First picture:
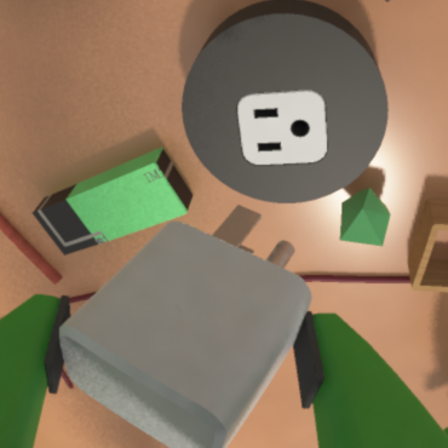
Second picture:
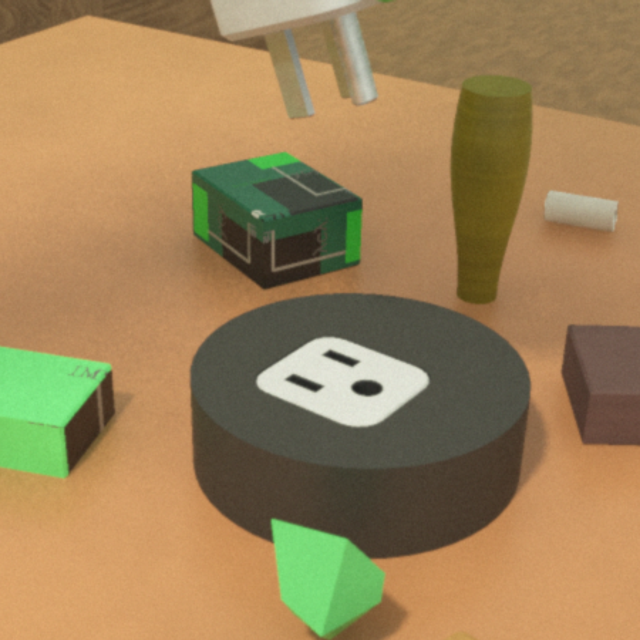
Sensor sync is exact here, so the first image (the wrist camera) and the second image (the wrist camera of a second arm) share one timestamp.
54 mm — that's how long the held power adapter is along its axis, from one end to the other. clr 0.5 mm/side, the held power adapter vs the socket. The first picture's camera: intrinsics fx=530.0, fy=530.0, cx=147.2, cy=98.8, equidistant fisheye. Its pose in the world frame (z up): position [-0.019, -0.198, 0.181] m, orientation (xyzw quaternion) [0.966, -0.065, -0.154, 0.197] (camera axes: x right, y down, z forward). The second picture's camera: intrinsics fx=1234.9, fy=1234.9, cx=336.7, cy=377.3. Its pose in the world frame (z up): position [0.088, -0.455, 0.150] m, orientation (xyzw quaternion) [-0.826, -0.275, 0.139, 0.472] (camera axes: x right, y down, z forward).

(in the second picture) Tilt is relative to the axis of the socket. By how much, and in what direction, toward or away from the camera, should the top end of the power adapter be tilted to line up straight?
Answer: 11.2° toward the camera
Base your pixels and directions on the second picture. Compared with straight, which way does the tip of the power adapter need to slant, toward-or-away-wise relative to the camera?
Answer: Away from the camera
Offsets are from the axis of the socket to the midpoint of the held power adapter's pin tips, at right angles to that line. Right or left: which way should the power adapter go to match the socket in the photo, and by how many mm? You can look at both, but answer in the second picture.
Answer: Right, 1 mm
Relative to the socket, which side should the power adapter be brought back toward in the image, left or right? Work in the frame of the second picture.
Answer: Right
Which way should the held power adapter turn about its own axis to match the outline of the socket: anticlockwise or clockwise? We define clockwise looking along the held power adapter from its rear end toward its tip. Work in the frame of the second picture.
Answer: Anticlockwise
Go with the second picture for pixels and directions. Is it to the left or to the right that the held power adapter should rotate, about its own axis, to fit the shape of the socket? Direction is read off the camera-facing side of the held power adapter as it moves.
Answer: Right
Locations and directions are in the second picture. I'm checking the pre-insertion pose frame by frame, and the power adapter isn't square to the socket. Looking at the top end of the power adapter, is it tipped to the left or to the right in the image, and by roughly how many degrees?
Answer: To the left, about 17.8°
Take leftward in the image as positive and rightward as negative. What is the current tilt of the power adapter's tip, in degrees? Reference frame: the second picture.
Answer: -17.8°
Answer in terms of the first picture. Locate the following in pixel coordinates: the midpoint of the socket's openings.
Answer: (282, 129)
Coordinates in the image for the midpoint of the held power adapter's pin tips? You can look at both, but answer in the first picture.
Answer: (265, 237)
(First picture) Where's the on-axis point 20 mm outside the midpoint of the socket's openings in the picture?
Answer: (279, 159)
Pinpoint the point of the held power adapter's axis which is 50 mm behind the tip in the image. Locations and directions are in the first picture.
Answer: (143, 390)
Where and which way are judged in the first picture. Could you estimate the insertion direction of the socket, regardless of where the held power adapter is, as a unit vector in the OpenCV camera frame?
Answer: [0.27, -0.40, 0.88]
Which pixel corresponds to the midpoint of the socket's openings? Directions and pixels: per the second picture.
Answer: (343, 378)
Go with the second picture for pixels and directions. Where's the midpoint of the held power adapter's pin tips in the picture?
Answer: (345, 105)
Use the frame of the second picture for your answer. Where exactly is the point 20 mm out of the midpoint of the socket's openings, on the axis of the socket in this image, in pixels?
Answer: (346, 290)
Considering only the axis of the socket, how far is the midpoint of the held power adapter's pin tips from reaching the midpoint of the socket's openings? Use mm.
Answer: 57 mm
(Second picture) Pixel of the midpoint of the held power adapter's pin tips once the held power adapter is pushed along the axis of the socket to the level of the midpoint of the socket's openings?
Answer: (336, 377)
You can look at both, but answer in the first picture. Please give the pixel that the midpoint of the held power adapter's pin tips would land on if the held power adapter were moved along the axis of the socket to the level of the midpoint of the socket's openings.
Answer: (279, 131)
